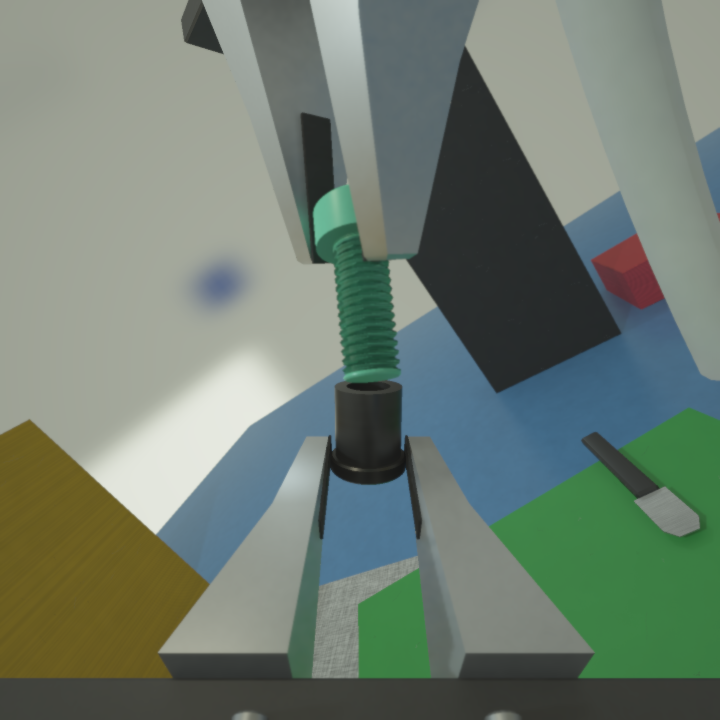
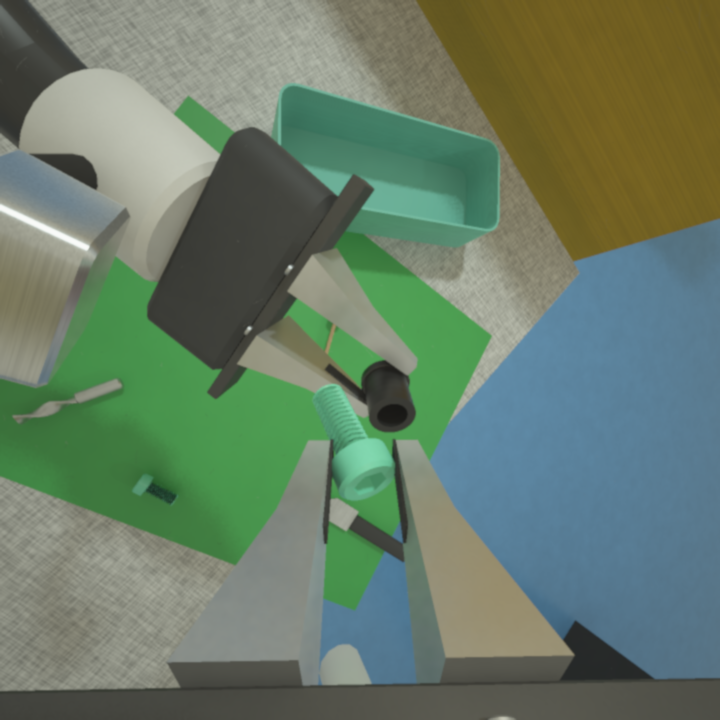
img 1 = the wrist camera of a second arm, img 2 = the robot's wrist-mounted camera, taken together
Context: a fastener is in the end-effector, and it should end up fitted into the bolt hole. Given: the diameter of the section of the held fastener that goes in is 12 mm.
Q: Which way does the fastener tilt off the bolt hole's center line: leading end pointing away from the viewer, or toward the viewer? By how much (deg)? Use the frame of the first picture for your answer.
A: 20° toward

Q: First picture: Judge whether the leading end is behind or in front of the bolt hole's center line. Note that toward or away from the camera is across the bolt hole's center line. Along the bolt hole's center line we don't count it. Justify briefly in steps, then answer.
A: The first picture: leading end at [372, 378], bolt hole at [368, 385]
The second picture: leading end at [327, 395], bolt hole at [392, 415]
Let g be the gap along the axis, d the offset away from the first picture's camera, and s the offset to the right in the first picture
s ≈ 1.0 mm
In the first picture it looks 1.5 mm out along the axis: 0.97 g + 0.23 d = 1.5
In the second picture it looks -21.4 mm across the axis (right is positive): 0.63 d - 0.78 s = -21.4
Solving: g = 9.3 mm, d = -32.7 mm
Answer: in front

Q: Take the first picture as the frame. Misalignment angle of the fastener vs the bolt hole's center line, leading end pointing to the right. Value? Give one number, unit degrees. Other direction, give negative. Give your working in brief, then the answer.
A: Leading end at [372, 378]
30 mm back along its center line: [358, 240]
If it were straight, that would be at [373, 220]
The difference has a component of 15.1 px to the left
At about 4.99 px/mm, that's 15.1 / 4.99 = 3.0 mm
Its rear end leans asin(3.0 / 30) = 6° that way, so its leading end points to the right
Answer: 6
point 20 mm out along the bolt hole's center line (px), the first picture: [368, 317]
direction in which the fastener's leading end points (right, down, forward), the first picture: [0.09, 0.98, -0.18]
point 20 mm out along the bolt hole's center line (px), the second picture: [400, 452]
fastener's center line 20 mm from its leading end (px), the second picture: [347, 437]
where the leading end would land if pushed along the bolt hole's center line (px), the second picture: [327, 380]
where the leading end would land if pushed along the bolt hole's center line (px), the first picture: [372, 422]
